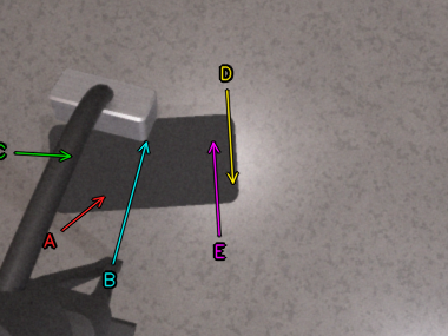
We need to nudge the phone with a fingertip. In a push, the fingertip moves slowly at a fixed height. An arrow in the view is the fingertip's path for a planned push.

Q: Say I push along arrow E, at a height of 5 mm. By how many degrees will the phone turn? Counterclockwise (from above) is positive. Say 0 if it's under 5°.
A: 30
